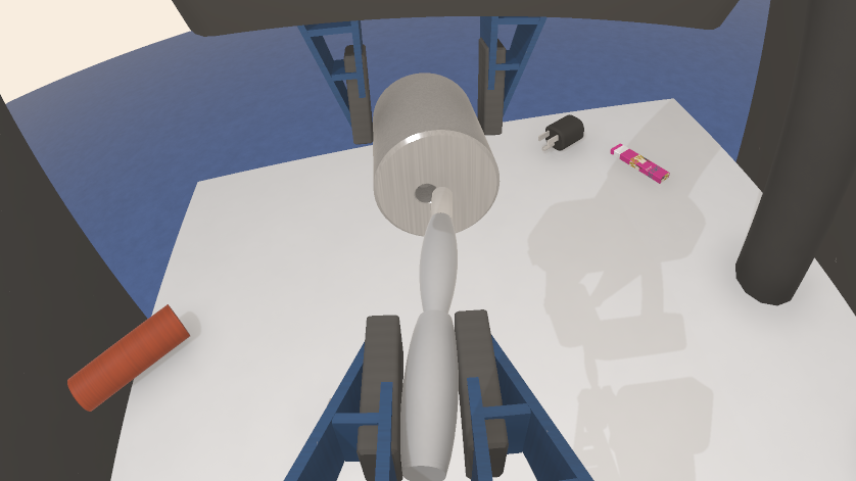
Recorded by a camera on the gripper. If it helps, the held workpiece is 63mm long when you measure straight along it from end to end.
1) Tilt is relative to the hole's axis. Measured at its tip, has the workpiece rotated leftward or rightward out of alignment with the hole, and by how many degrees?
Rightward, 8°

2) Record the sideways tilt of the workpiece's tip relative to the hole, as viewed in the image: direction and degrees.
Right, 8°

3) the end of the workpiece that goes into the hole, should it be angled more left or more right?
left

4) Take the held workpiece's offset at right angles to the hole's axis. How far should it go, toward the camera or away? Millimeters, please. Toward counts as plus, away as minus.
-1.6 mm

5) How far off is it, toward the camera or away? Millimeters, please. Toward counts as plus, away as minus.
+1.6 mm

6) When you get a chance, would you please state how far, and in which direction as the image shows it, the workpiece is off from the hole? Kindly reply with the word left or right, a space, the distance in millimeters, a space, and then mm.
right 3.4 mm

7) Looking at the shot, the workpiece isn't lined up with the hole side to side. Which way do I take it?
Left

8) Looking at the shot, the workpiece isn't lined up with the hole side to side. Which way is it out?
Right
